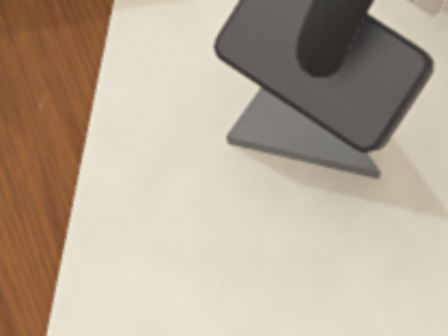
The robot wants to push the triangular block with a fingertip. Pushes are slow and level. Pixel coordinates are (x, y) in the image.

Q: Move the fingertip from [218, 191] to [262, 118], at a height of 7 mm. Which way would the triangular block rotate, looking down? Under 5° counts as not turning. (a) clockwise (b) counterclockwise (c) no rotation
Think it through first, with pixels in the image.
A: In the image, it goes mostly up.
The center of mass is at [299, 121].
The push's line passes left of the center of mass.
Pushing up, left of the center of mass, turns it clockwise.
Answer: a
